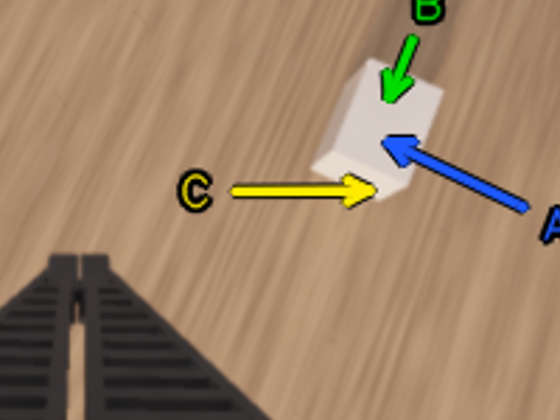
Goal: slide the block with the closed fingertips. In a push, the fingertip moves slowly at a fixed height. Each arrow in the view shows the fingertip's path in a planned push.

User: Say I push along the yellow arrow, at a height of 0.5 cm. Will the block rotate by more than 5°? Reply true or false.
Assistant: true
